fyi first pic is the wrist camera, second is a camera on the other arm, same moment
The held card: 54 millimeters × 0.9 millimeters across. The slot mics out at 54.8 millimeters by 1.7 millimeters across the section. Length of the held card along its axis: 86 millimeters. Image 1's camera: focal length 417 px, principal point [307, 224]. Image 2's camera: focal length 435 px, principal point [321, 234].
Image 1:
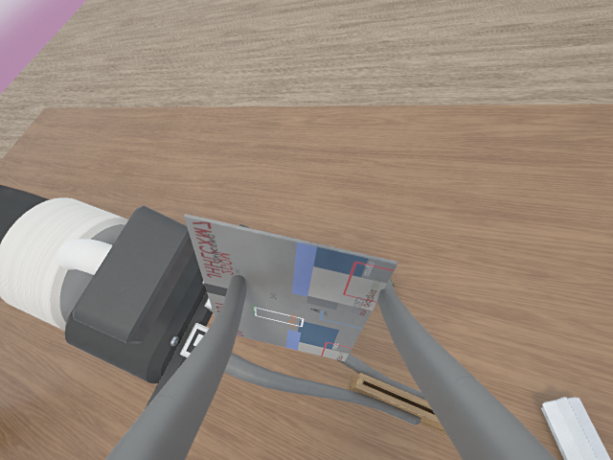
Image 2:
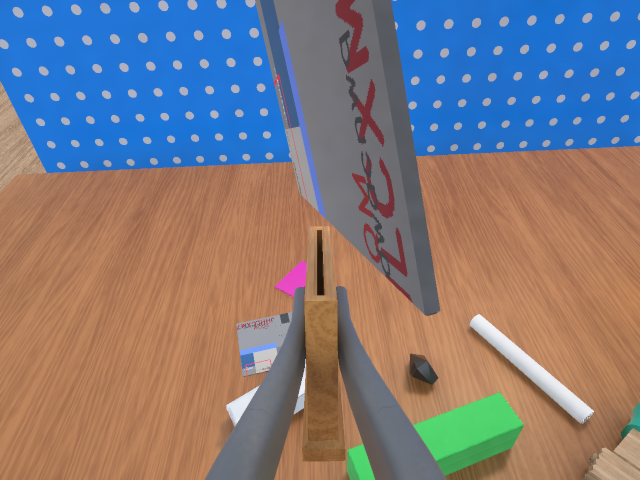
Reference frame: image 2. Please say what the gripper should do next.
Swing the held card's back end 11° right, pivoting on its leading end. Turn it 10° clockwise, as seen from its back end. Move the held card 2.3 mm left and 65.8 mm away from the camera. Then slide it straight in.
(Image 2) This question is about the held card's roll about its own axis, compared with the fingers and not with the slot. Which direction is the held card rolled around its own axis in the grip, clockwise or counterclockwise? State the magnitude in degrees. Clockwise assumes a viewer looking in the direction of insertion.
15° clockwise
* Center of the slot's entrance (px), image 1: [421, 406]
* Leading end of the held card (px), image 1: [281, 345]
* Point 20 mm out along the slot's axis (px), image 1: [432, 407]
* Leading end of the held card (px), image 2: [333, 223]
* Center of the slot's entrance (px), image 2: [319, 253]
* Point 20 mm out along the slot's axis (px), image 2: [318, 181]
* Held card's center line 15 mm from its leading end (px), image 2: [304, 87]
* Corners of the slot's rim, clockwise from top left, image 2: [316, 228], [321, 228], [324, 292], [316, 292]
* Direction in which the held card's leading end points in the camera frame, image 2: [0.21, 0.95, 0.25]
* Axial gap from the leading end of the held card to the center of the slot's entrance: 25.6 mm
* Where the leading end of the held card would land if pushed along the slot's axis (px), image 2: [335, 413]
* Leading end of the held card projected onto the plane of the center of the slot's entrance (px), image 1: [285, 352]
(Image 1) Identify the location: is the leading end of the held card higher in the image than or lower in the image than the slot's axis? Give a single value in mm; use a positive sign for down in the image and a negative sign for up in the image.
-23.6
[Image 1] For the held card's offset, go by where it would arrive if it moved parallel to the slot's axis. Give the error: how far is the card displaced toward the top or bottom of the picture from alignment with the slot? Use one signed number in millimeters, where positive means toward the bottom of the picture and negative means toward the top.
-23.6 mm
